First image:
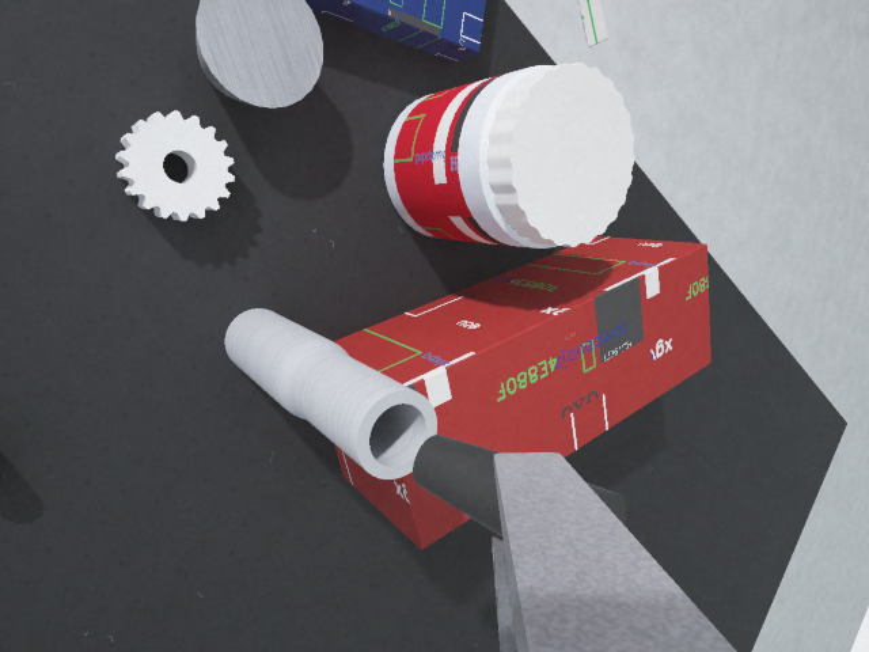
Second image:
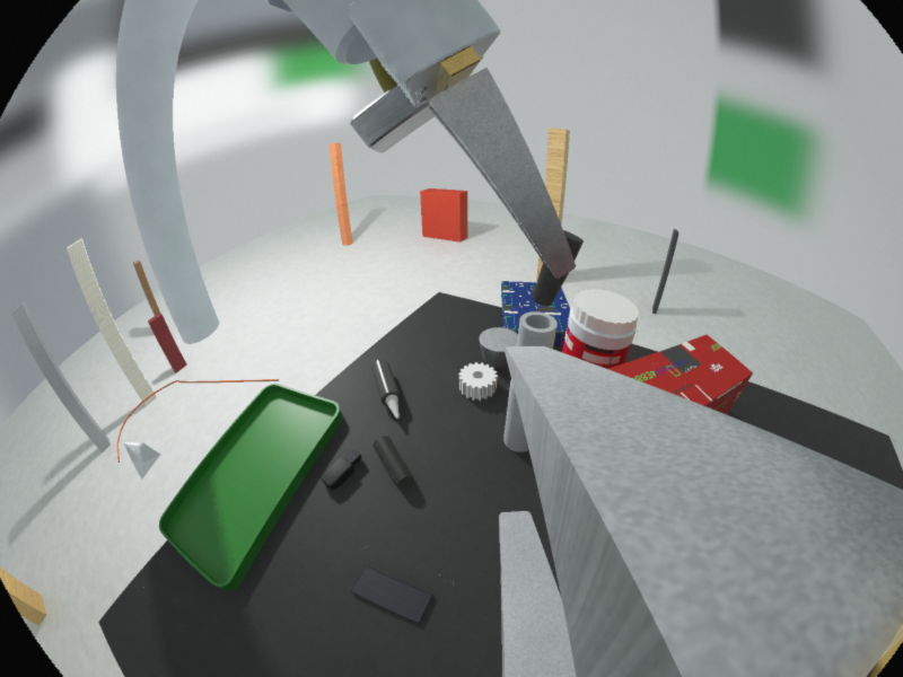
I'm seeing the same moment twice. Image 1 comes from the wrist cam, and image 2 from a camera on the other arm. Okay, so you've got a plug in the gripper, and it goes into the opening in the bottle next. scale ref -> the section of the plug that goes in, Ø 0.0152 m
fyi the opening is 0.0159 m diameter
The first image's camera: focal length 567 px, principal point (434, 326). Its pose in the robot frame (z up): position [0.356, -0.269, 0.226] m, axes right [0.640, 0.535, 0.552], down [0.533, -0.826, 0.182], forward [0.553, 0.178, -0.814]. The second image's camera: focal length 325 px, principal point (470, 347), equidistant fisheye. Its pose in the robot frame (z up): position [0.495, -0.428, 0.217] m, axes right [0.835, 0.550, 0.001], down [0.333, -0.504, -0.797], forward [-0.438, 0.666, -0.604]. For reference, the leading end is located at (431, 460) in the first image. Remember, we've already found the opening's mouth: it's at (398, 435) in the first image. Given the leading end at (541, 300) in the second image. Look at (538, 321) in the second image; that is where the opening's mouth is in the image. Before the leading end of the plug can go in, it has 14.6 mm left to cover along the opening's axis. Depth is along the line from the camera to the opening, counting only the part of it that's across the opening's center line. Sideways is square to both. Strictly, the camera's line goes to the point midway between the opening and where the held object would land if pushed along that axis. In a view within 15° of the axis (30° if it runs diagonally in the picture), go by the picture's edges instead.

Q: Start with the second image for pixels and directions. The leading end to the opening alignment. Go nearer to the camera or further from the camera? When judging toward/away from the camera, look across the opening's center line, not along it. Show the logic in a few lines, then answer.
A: The second image: leading end at (541, 300), opening at (538, 321)
The first image: leading end at (431, 460), opening at (398, 435)
Let g be the gap along the axis, d the offset away from the second image's camera, and s the offset to the right in the second image
s ≈ 0.2 mm
In the second image it looks 12.1 mm out along the axis: 0.85 g + 0.52 d = 12.1
In the first image it looks 0.6 mm across the axis (down is positive): -0.94 d - 0.35 s = 0.6
Solving: g = 14.7 mm, d = -0.7 mm
=> Further
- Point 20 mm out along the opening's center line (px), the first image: (445, 466)
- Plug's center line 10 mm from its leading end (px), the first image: (466, 476)
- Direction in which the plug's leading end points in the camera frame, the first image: [-0.75, -0.18, 0.64]
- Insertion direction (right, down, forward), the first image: [-0.55, -0.18, 0.81]
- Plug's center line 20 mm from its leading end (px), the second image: (554, 270)
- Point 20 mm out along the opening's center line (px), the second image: (542, 291)
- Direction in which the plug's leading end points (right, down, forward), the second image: [-0.26, 0.76, 0.59]
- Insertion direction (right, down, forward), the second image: [0.00, 0.80, 0.60]
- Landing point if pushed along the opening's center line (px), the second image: (538, 322)
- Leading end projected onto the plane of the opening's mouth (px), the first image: (398, 438)
